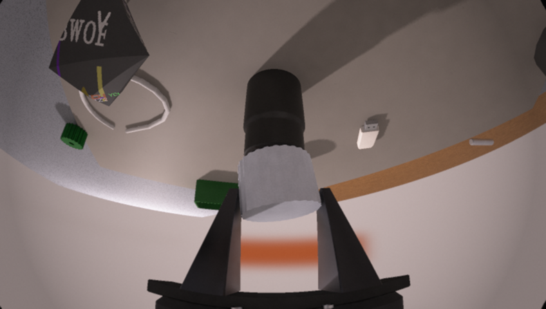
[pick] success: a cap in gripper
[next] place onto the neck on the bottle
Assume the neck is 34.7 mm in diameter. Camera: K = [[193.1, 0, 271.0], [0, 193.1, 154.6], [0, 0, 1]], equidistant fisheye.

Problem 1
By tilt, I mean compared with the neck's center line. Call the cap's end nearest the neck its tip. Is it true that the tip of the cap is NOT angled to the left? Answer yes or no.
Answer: no
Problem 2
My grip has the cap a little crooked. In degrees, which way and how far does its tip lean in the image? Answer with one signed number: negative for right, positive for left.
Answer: 7°
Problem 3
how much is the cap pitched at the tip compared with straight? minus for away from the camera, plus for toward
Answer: -7°
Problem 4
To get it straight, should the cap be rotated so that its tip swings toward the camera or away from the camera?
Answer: Toward the camera
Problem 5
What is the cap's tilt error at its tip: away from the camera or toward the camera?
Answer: The tip is off by 7° away from the camera.
